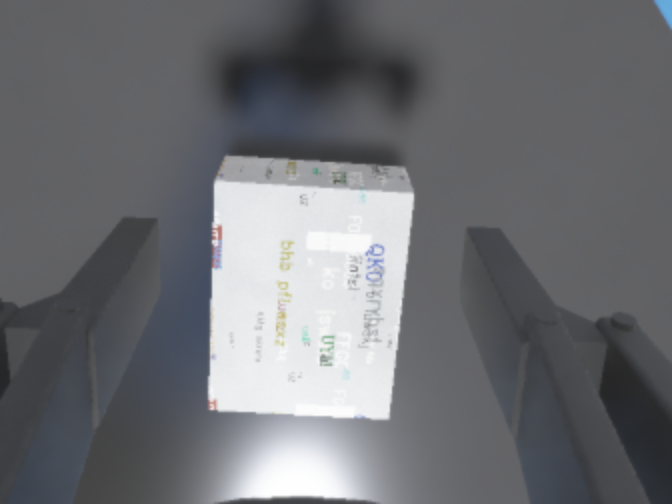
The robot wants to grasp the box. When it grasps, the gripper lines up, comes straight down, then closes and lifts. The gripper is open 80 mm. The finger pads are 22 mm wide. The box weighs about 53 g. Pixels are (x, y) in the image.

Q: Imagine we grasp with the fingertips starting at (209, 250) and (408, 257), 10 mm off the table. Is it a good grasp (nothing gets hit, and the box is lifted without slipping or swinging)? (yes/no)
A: yes
